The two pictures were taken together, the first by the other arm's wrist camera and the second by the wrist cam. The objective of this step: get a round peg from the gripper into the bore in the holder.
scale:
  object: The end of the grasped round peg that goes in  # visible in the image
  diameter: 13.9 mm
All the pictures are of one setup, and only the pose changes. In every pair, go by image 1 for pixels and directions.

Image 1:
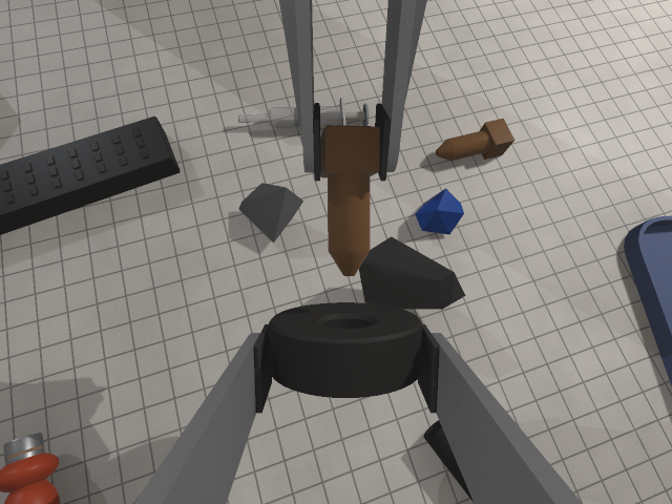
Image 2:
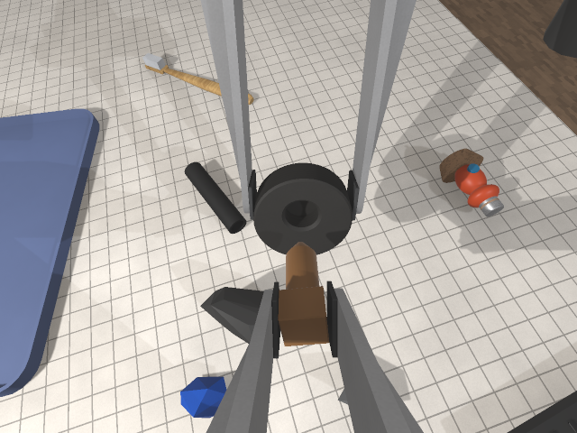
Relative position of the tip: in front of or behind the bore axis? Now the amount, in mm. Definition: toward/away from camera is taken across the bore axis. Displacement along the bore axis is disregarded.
6.7 mm behind
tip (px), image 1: (349, 275)

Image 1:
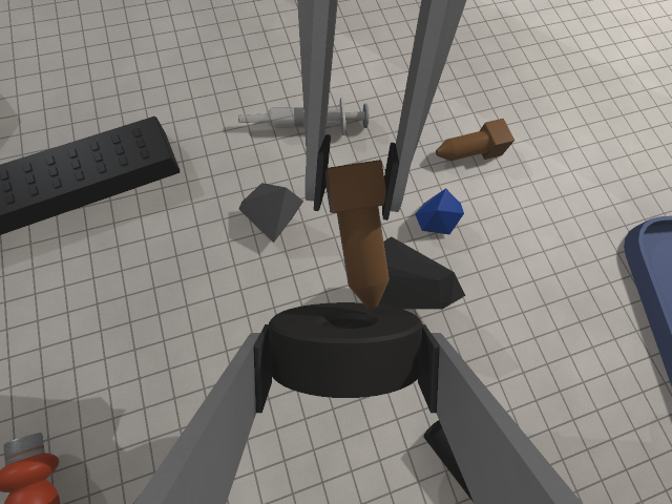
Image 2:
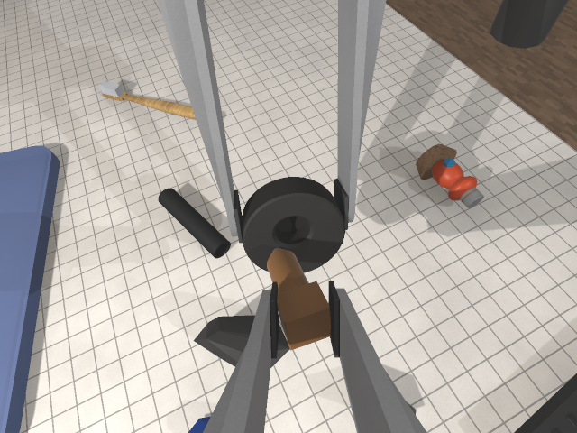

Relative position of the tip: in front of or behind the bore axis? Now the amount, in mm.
8.3 mm behind
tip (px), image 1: (372, 306)

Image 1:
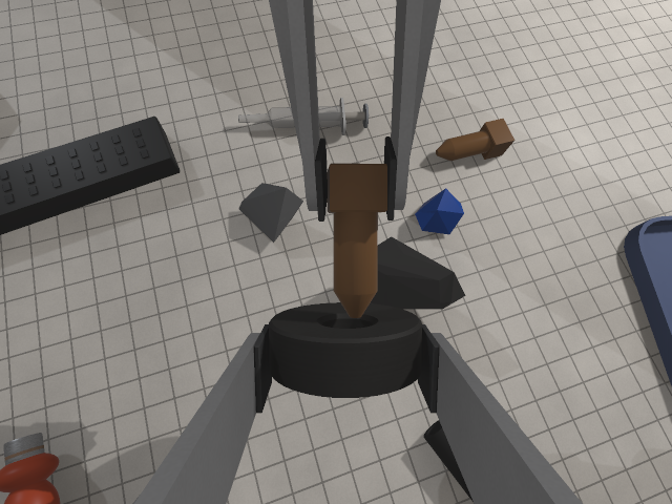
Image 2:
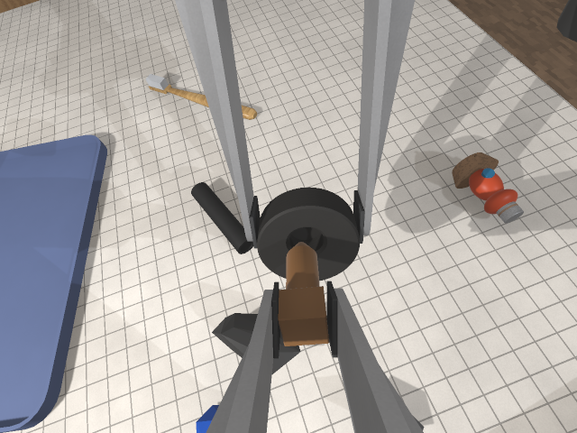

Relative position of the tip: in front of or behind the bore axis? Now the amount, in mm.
0.2 mm behind
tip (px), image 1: (355, 316)

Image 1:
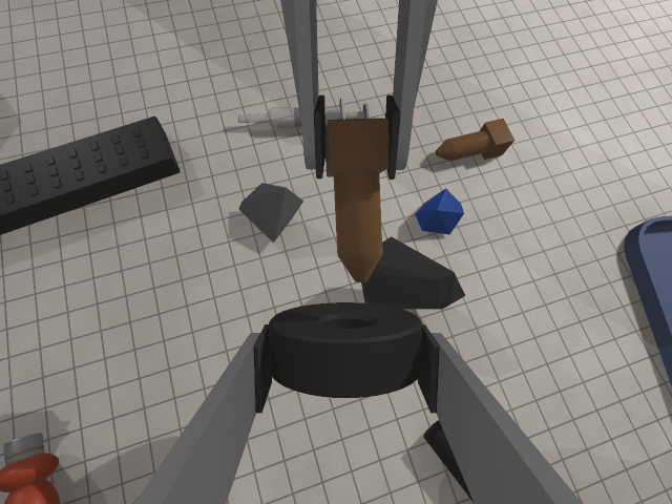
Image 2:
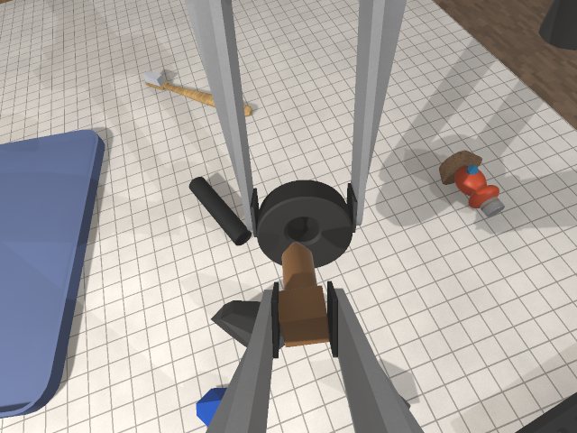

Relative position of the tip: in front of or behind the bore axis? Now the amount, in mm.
3.0 mm in front
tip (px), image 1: (361, 281)

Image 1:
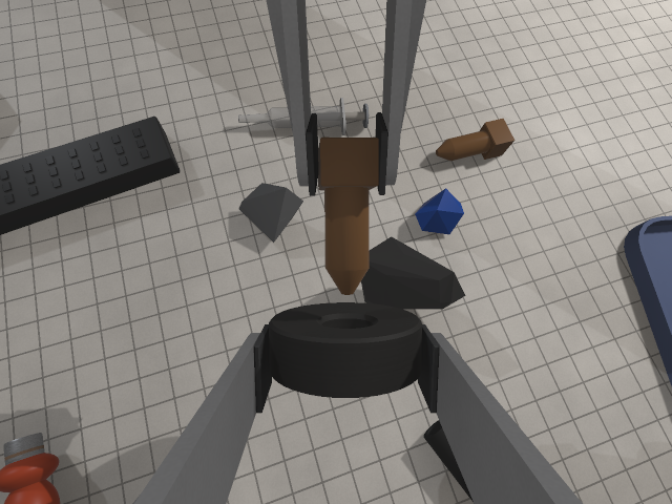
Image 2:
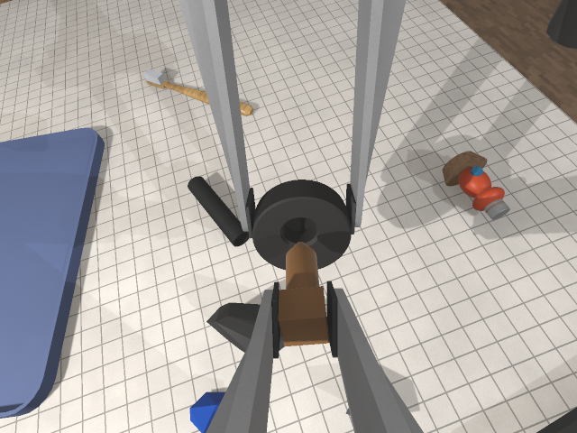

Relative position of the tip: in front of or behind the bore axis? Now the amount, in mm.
0.0 mm
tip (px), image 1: (347, 293)
